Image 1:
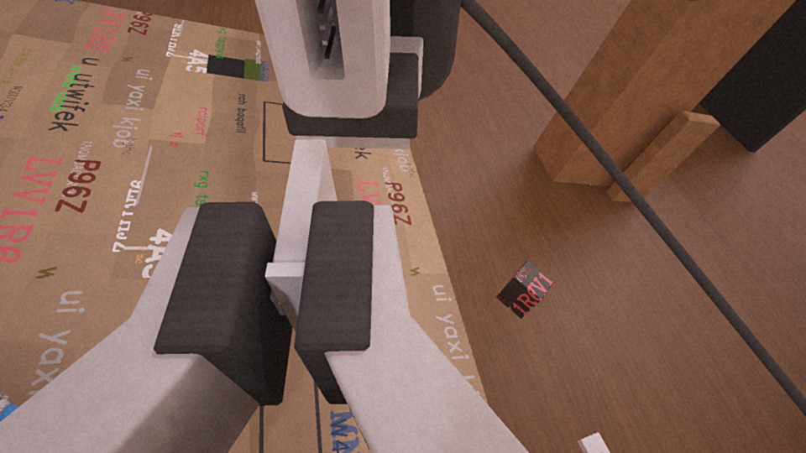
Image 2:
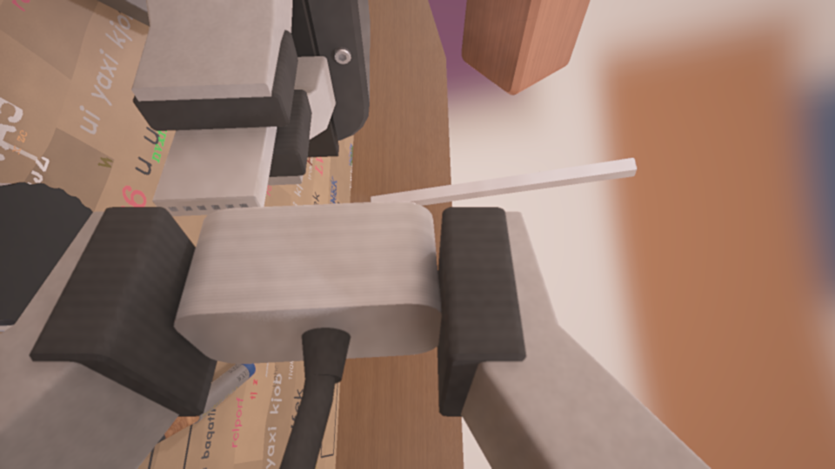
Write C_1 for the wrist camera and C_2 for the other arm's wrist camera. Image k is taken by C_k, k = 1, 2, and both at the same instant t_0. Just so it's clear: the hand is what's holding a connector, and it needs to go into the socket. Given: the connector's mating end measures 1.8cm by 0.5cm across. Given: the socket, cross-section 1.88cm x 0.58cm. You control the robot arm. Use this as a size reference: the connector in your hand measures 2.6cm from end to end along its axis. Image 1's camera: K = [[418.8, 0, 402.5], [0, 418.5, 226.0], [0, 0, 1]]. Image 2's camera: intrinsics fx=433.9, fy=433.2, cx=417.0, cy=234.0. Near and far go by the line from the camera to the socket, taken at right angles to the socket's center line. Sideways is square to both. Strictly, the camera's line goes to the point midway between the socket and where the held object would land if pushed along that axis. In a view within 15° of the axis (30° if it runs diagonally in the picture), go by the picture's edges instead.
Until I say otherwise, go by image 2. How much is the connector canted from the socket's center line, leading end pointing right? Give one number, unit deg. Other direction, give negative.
1
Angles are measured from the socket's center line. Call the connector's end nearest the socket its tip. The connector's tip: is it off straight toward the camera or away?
Away, by 3°.
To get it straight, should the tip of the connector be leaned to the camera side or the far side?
Lean it 3° to the camera side.
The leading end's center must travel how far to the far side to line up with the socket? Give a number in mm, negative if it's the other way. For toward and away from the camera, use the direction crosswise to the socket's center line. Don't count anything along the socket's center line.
-11
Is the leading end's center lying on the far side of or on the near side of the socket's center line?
far side
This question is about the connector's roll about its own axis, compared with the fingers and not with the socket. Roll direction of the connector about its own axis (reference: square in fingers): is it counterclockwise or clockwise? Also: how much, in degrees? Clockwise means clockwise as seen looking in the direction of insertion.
0 degrees
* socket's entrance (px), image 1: (319, 25)
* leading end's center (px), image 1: (318, 175)
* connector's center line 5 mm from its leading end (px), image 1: (315, 196)
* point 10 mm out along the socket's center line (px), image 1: (309, 65)
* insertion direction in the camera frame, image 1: [0.03, -0.82, 0.57]
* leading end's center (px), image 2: (208, 207)
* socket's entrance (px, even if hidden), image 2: (333, 234)
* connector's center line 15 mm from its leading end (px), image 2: (223, 146)
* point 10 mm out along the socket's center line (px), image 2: (336, 188)
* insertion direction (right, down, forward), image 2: [0.06, 0.82, -0.57]
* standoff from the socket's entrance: 9 mm
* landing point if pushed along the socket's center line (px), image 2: (197, 249)
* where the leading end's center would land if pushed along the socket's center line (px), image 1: (325, 140)
